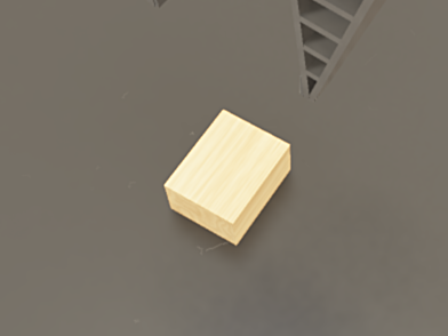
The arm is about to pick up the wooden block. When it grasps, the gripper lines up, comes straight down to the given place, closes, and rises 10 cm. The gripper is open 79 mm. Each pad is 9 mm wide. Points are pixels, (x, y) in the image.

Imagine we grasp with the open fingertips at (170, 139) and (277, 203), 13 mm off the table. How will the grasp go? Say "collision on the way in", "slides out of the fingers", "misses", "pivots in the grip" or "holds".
holds
